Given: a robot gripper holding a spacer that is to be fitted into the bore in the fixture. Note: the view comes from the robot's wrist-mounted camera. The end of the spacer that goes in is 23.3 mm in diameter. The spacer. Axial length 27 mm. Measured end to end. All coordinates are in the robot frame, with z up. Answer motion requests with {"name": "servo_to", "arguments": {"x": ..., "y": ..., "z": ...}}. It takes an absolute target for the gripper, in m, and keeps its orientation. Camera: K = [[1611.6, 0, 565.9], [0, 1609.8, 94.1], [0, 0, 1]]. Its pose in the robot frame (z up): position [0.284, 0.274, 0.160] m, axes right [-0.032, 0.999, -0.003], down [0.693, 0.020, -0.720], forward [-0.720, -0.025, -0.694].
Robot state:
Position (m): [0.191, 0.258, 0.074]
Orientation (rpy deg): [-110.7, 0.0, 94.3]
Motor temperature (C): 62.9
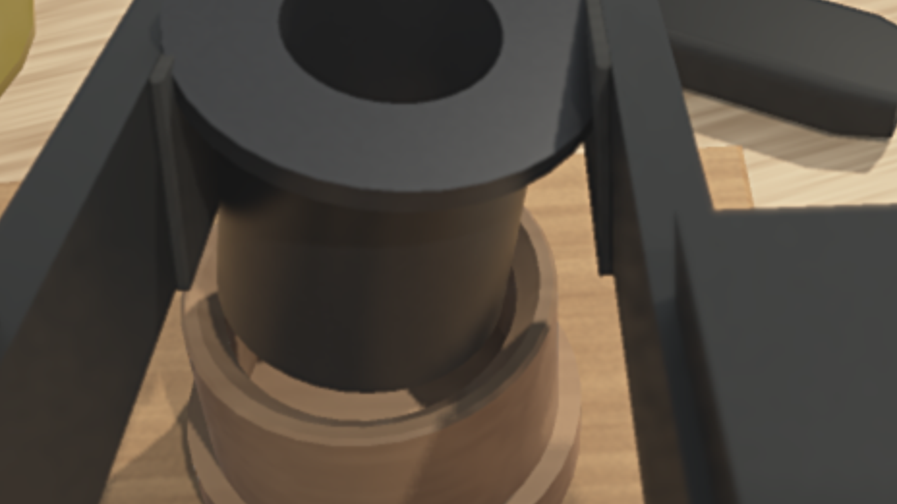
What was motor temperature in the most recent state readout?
62.9 C

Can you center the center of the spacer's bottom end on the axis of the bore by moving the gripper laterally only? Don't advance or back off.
{"name": "servo_to", "arguments": {"x": 0.189, "y": 0.258, "z": 0.074}}
